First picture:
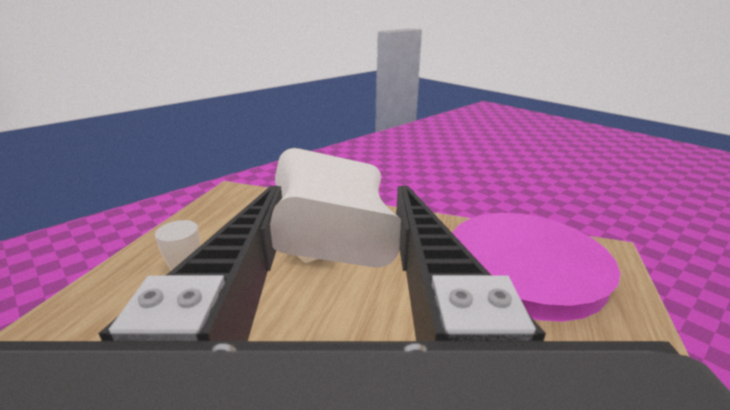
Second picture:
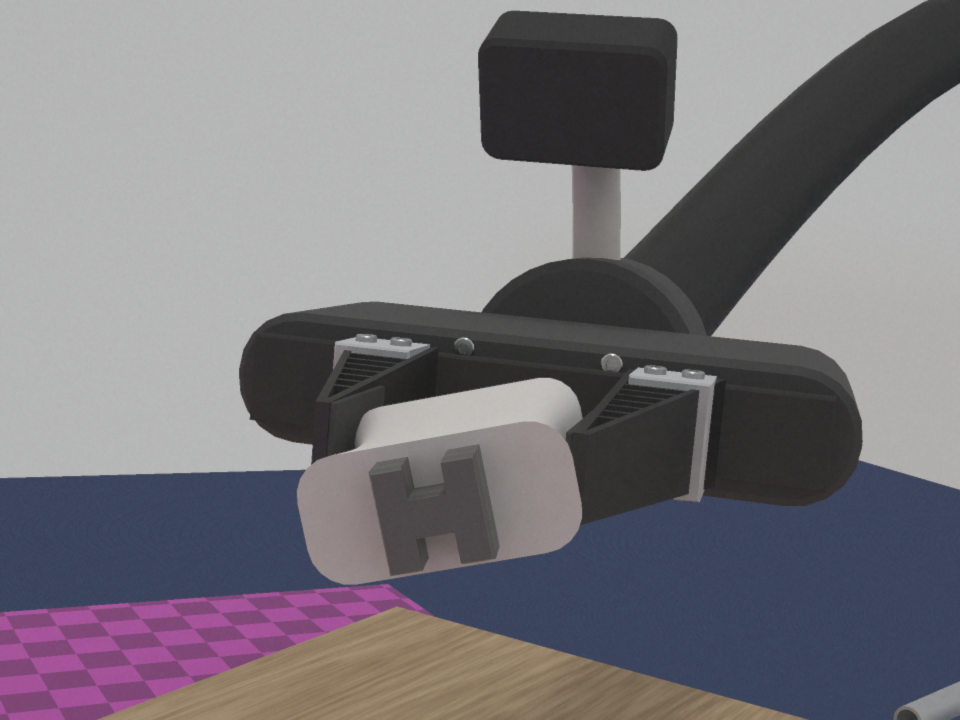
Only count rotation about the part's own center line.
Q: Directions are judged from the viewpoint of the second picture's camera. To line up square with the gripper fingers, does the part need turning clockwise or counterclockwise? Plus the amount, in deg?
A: 16° clockwise

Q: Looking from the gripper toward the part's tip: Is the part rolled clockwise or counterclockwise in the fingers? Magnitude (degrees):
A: 16° clockwise

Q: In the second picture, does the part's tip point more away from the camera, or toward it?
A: Toward

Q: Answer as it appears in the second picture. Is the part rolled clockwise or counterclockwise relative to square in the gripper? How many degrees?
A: 16° counterclockwise
